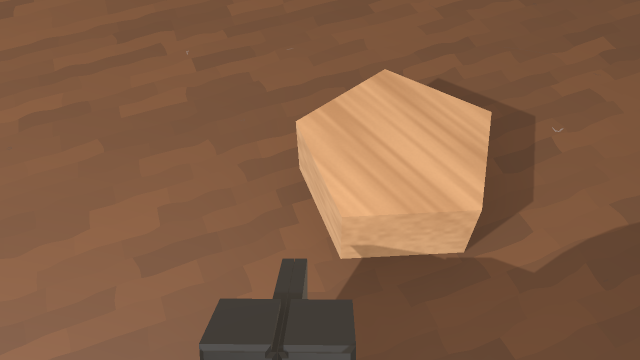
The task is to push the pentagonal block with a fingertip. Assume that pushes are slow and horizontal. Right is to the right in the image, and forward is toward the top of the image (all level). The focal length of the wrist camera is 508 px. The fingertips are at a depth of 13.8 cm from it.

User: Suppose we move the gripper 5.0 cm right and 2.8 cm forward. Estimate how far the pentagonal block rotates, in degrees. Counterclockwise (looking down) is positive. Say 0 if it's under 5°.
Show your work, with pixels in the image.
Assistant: The push goes from (295, 293) to (462, 207).
In the image, it goes mostly right.
The center of mass is at (394, 165). Projected to the push's height, it's at (396, 153).
The push's line passes below the center of mass.
Pushing right, below the center of mass, turns it counterclockwise.
Answer: 18
